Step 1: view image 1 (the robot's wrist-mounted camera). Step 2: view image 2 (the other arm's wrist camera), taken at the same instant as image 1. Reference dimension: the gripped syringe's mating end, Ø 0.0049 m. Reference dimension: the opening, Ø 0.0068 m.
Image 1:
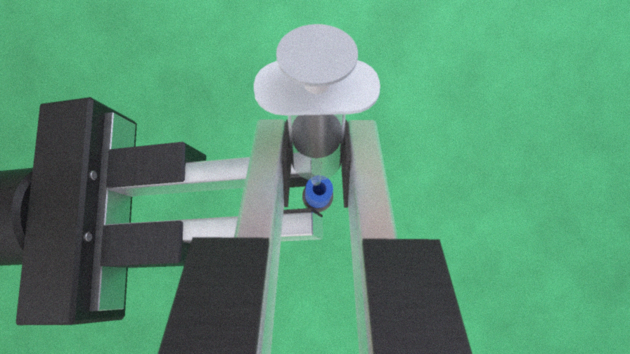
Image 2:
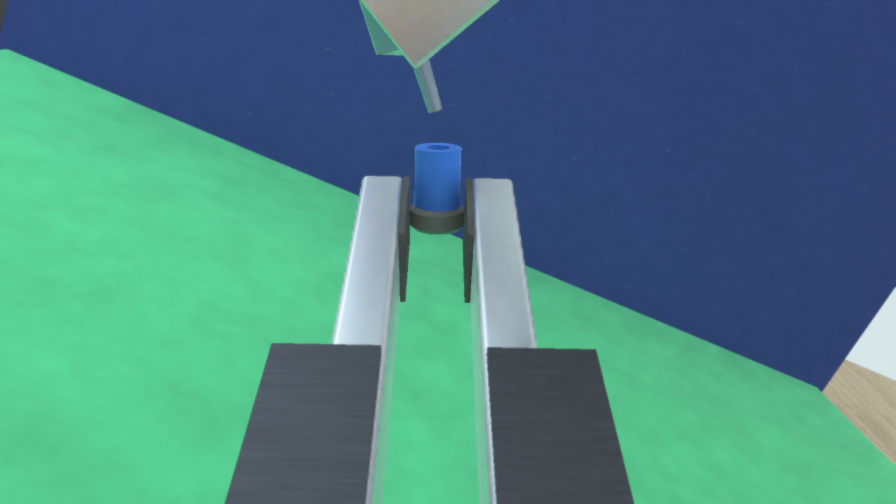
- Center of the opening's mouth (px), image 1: (319, 188)
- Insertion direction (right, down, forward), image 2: [-0.02, 0.94, 0.35]
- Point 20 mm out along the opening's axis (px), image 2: (439, 75)
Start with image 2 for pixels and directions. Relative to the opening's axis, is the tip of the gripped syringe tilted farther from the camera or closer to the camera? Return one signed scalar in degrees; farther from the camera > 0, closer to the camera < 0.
2
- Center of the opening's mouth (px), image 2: (438, 147)
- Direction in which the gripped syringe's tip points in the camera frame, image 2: [0.29, 0.89, 0.36]
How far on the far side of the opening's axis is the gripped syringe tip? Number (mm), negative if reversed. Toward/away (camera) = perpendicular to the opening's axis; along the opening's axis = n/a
-2
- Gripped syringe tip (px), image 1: (316, 181)
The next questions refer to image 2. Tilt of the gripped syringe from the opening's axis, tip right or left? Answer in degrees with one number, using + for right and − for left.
18
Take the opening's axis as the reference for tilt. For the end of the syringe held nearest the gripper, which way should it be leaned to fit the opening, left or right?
right
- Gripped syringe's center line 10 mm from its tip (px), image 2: (424, 75)
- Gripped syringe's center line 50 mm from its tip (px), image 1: (316, 113)
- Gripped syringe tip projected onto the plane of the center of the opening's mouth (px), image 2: (434, 148)
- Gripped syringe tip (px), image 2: (435, 110)
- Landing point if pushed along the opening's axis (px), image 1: (315, 186)
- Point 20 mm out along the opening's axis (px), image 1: (321, 179)
